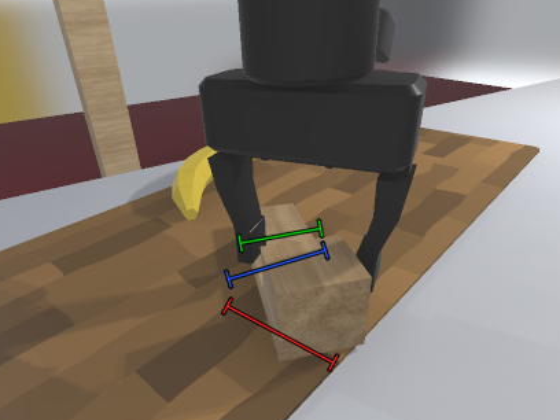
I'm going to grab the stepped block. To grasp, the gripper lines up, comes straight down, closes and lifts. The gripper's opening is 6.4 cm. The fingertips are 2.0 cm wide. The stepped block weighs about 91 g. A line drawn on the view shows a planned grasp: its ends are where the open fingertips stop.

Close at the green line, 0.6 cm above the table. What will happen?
It's held firmly, and lifts cleanly.
